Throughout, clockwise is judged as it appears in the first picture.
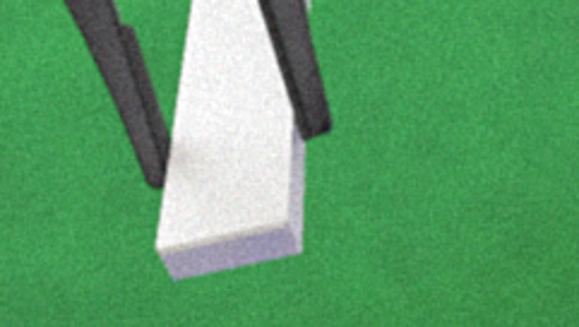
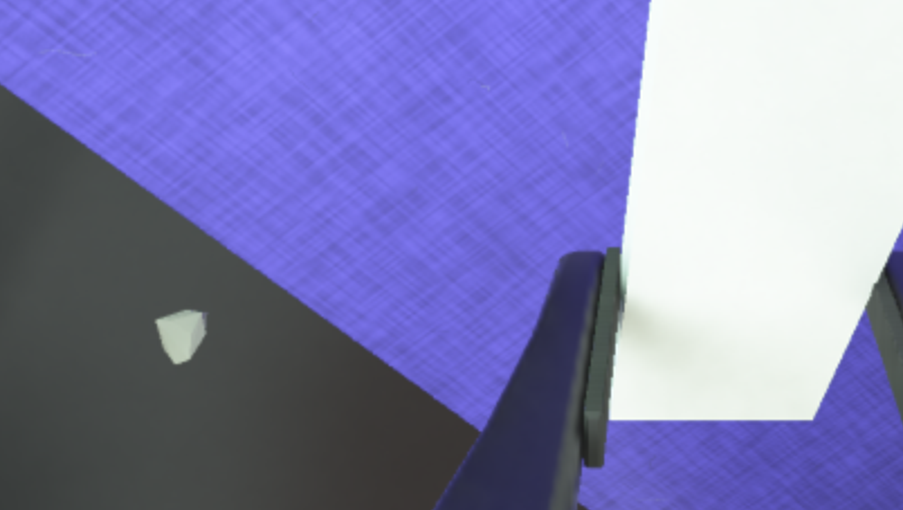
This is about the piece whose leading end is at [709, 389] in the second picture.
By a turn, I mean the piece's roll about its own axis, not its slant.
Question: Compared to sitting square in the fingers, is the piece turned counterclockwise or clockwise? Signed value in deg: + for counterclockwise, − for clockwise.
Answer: -2

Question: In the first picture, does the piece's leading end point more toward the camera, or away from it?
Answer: toward
